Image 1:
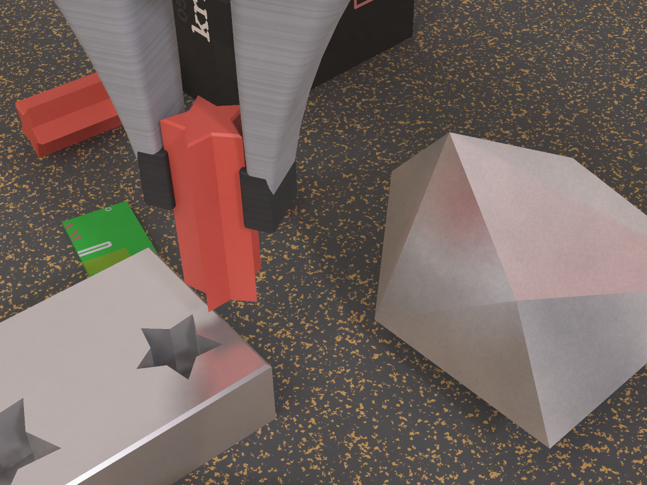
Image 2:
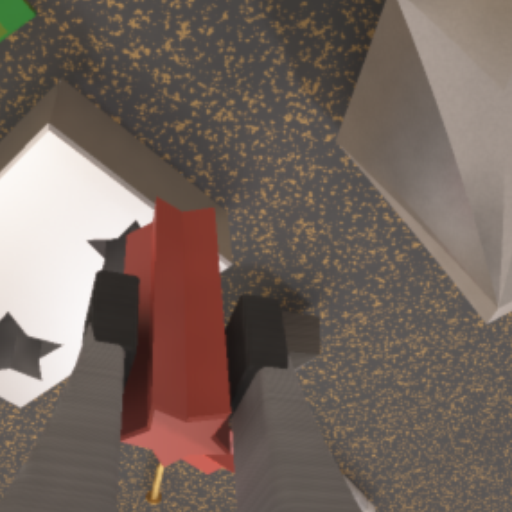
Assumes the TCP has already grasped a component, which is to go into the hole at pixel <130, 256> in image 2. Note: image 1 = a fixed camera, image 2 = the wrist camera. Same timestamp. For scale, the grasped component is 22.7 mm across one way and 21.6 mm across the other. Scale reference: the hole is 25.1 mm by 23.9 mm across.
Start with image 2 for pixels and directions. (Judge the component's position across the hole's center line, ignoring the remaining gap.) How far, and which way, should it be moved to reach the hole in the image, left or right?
11 mm left
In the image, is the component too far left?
No
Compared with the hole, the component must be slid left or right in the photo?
Left
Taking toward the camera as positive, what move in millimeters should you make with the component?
-17 mm
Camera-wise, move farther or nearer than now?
Farther
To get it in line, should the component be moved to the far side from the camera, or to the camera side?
To the far side from the camera, 17 mm.
